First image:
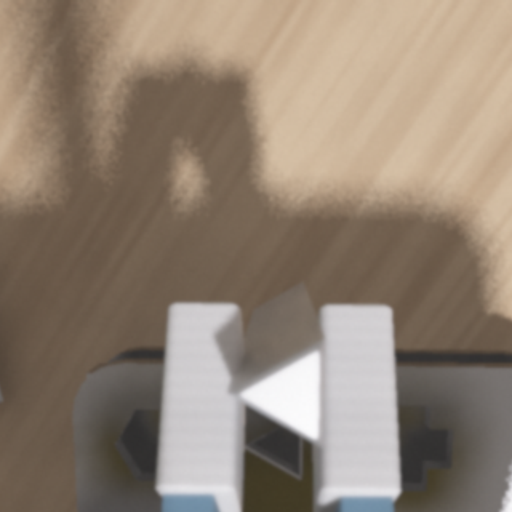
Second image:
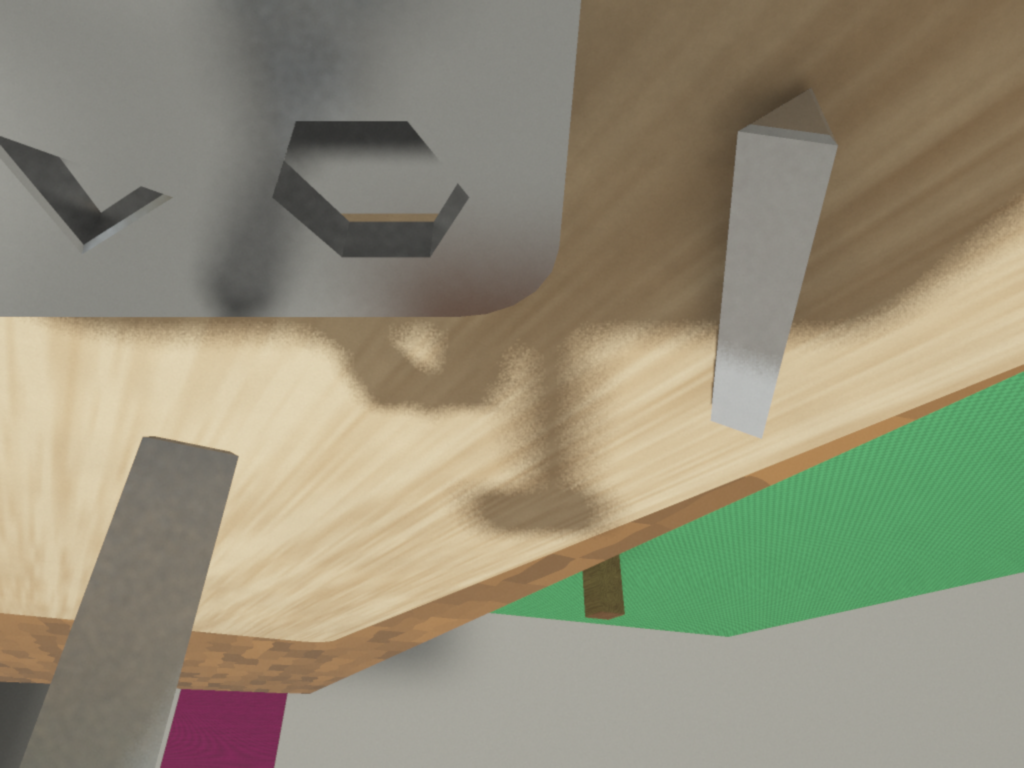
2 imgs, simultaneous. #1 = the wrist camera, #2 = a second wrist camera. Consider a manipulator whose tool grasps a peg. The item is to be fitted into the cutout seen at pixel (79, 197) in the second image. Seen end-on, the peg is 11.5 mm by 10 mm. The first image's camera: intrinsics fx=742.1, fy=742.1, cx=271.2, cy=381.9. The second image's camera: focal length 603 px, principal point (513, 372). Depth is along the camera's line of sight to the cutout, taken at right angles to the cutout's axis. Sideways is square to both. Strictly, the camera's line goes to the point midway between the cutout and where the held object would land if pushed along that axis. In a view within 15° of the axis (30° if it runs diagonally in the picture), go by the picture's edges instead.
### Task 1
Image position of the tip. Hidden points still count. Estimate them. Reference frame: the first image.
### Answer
(286, 309)
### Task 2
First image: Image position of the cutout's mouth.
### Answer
(282, 447)
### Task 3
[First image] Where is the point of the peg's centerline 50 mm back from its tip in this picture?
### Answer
(288, 348)
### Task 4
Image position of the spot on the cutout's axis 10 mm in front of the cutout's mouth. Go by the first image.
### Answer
(282, 460)
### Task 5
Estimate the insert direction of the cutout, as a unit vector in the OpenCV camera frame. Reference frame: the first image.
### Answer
[0.01, -0.21, 0.98]
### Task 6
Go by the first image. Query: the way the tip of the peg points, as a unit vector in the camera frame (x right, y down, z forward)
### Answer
[0.01, -0.21, 0.98]
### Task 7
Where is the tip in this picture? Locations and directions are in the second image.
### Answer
(191, 451)
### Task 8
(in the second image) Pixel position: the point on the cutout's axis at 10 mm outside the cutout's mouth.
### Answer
(36, 272)
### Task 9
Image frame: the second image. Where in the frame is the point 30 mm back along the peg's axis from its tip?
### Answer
(110, 704)
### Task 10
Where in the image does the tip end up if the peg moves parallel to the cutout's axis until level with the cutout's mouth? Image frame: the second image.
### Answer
(214, 376)
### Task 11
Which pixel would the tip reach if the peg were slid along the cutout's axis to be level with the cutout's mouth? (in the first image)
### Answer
(285, 303)
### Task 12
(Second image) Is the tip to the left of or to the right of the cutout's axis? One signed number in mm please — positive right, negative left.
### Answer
20
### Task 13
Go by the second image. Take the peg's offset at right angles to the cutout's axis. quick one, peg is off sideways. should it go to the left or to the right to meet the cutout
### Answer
to the left
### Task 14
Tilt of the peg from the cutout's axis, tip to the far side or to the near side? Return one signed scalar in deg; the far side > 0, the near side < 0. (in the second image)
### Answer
0
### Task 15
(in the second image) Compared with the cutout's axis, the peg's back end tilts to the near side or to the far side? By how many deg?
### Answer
0°
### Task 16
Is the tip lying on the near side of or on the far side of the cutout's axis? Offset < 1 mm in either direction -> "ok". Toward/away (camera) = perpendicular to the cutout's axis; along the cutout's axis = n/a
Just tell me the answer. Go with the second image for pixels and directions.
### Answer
Far side
